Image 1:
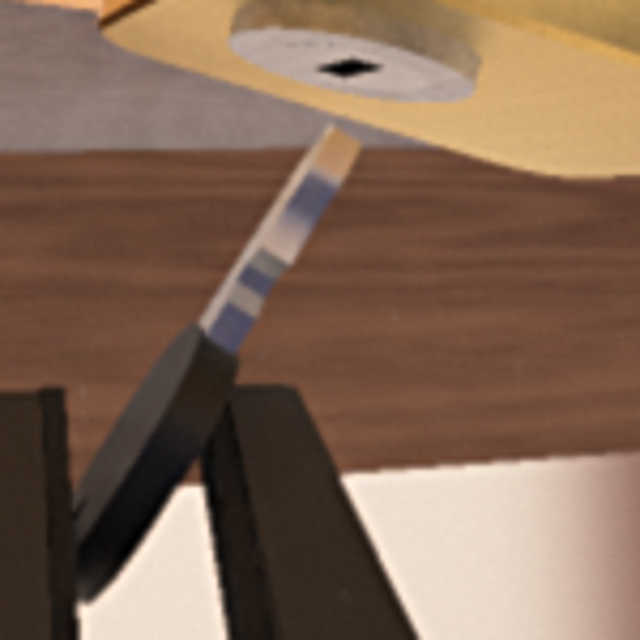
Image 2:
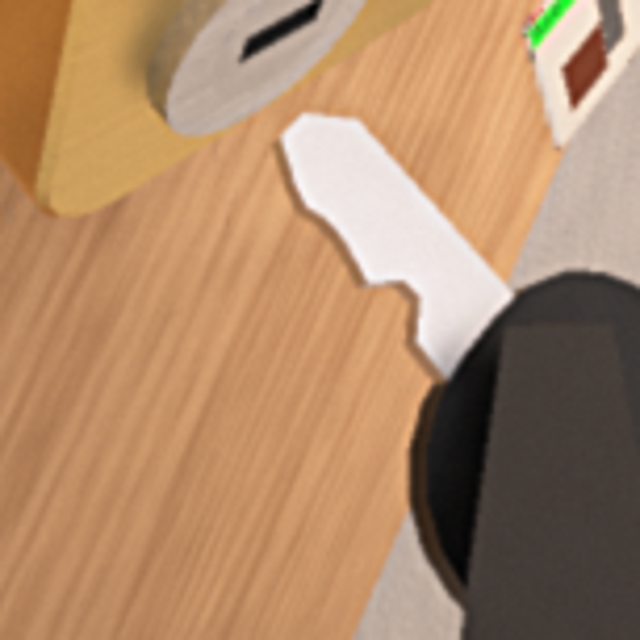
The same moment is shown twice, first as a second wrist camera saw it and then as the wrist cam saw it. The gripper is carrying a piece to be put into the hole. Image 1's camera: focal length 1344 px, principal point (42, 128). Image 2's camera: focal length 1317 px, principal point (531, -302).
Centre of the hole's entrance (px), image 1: (348, 67)
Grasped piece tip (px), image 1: (345, 135)
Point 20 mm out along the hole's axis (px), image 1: (296, 297)
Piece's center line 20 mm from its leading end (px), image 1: (212, 344)
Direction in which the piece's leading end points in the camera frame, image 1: [0.54, -0.84, 0.02]
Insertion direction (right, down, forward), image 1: [0.25, -0.96, 0.13]
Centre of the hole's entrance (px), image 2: (282, 28)
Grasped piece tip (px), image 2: (287, 129)
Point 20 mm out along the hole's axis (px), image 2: (465, 219)
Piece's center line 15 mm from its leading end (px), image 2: (429, 290)
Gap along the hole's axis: 7 mm
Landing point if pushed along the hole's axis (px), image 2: (229, 65)
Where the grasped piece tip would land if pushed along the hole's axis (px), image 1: (363, 57)
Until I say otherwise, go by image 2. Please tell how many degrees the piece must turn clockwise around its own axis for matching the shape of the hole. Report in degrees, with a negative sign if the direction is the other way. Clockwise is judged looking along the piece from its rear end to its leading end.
13
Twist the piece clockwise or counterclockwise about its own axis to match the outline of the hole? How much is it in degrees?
13 degrees clockwise
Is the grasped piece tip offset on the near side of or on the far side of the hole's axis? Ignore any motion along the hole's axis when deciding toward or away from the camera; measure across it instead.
Near side
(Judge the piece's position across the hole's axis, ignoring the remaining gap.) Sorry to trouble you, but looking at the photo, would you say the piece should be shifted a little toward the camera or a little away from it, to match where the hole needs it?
away
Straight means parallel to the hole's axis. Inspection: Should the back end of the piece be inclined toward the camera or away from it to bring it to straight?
The back end should be inclined 19° toward the camera.
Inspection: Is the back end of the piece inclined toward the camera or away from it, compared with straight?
The back end is inclined 19° away from the camera.
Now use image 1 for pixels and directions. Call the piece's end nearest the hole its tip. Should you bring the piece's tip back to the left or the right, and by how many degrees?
The left, 19°
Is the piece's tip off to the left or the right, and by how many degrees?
The right, 19°
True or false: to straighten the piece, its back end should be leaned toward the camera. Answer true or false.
true
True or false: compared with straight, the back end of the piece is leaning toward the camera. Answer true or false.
false
